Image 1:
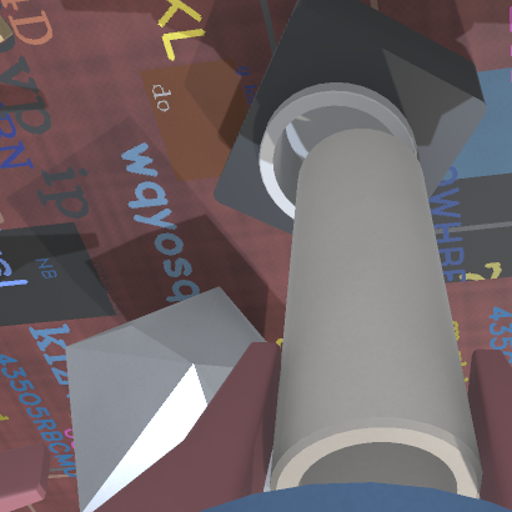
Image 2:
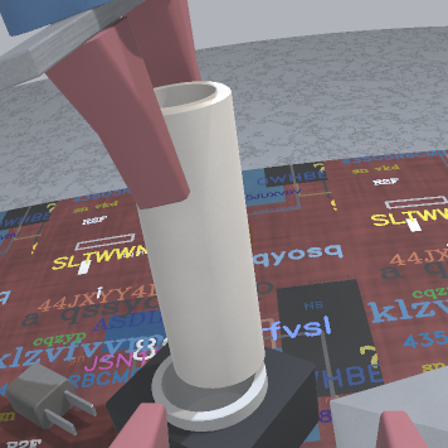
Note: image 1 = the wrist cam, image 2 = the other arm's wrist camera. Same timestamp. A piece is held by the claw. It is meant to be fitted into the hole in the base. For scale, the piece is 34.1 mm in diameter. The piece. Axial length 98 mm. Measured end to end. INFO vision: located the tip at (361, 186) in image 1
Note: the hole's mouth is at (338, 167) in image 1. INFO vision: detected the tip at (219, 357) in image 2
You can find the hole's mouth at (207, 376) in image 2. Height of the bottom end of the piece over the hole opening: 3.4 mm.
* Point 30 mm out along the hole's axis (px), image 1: (329, 226)
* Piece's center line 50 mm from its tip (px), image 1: (367, 303)
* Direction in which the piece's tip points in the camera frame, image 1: [-0.04, -0.60, 0.80]
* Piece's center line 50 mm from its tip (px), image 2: (197, 237)
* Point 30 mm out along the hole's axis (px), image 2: (191, 312)
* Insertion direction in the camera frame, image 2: [0.11, 0.75, 0.65]
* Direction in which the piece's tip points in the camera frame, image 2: [0.10, 0.79, 0.61]
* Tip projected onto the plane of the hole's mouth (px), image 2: (220, 364)
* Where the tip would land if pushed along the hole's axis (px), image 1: (361, 180)
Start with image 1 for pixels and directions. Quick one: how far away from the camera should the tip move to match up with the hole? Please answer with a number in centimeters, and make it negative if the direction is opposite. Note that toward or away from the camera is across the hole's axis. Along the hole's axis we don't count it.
-0.32
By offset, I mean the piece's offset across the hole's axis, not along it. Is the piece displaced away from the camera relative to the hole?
Yes
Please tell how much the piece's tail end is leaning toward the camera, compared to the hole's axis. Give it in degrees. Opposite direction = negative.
0
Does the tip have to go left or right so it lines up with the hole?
Left
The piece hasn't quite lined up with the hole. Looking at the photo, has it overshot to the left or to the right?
It has overshot to the right.
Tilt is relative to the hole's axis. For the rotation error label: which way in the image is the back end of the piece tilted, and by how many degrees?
Right, 4°
